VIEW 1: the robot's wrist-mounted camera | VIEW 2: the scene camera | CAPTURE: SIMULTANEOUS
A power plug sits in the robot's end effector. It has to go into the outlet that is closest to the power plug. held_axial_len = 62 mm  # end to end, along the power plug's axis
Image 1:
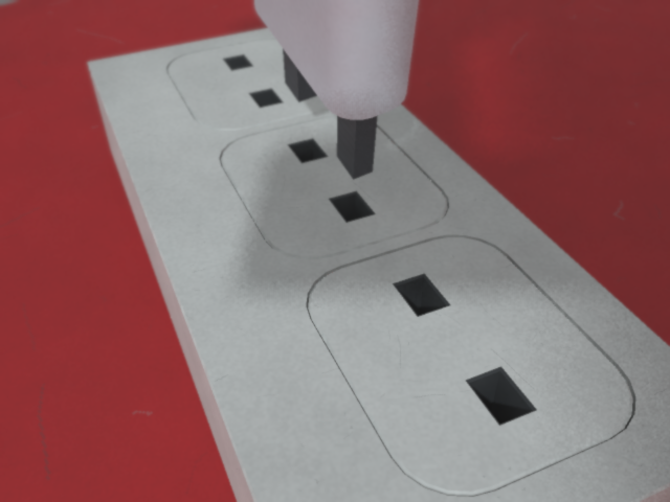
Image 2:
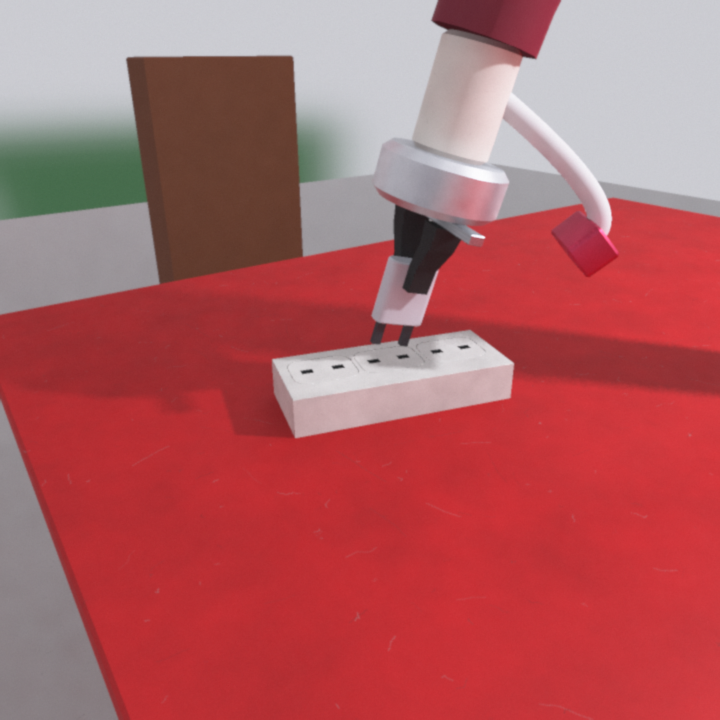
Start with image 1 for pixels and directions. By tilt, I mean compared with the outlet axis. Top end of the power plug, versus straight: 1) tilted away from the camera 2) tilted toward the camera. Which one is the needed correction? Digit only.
1

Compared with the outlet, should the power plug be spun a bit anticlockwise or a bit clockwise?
clockwise

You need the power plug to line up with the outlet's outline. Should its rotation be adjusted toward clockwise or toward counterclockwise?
It should be adjusted toward clockwise.
